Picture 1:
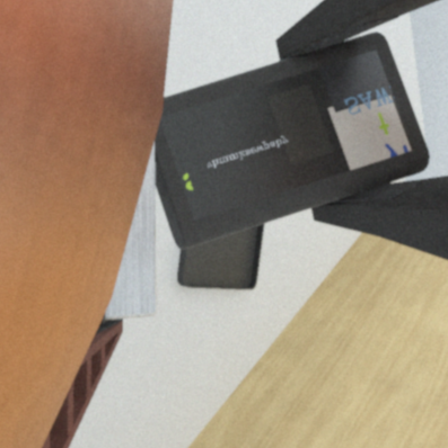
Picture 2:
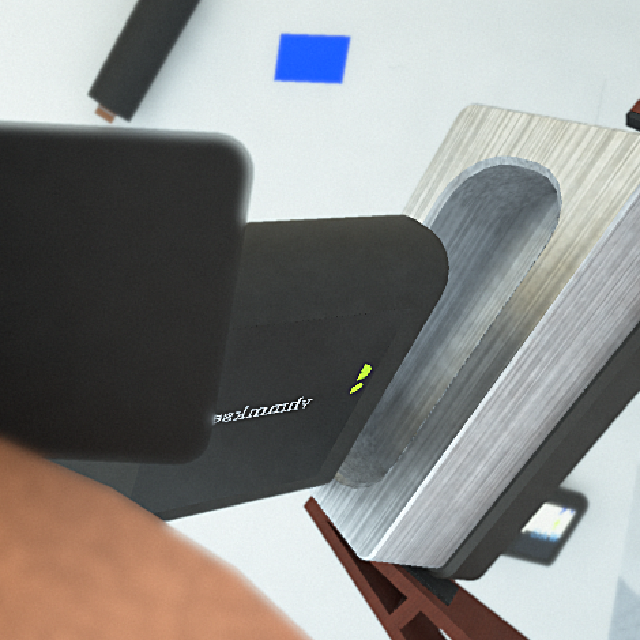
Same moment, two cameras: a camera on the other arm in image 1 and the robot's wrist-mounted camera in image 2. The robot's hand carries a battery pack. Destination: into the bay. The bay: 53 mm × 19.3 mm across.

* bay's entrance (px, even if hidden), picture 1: (138, 203)
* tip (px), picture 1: (157, 179)
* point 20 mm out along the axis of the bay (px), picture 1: (195, 202)
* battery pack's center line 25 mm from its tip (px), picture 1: (229, 156)
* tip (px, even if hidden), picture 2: (352, 364)
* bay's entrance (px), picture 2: (414, 332)
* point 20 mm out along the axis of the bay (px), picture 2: (312, 302)
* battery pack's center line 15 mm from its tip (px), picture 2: (272, 377)
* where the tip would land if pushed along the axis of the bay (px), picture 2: (384, 373)
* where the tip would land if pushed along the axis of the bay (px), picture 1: (137, 179)
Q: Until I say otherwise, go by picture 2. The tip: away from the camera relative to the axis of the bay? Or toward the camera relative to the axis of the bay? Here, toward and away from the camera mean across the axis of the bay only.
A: away
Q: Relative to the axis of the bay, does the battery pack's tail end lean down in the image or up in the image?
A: down
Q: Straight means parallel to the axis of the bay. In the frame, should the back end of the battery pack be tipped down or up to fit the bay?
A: up
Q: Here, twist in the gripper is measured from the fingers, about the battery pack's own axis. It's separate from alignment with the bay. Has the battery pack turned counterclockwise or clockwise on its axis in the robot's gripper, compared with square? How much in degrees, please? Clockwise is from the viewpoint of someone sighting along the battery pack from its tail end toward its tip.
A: 14° clockwise
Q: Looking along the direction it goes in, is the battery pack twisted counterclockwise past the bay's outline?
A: No.
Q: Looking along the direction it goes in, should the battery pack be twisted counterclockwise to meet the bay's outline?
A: Yes.
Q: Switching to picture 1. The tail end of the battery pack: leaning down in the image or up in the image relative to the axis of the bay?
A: up
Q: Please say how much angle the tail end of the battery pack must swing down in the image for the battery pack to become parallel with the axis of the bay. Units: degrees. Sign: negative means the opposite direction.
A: 17
